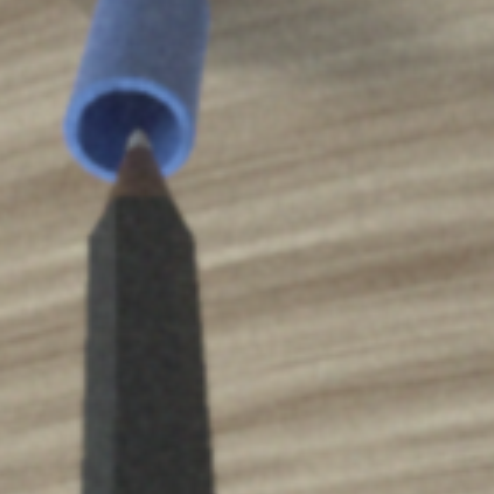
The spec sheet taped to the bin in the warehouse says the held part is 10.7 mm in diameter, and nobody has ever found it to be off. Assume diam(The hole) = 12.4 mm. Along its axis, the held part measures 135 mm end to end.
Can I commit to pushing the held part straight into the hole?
No. Tilt the held part's back end 5° to the left and 6° further from the camera, pivoting on its leading end. Move the held part 1.1 mm to the left. Then guide it straight in.

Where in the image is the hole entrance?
(128, 133)

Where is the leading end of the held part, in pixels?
(138, 134)

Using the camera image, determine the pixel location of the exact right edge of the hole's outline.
(181, 143)

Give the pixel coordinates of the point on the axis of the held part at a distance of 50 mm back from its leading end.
(145, 384)

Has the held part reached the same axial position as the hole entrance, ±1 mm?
Yes

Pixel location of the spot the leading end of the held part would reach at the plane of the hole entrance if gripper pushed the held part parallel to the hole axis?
(138, 133)

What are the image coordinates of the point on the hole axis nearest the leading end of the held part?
(128, 134)

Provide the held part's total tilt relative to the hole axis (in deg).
8°
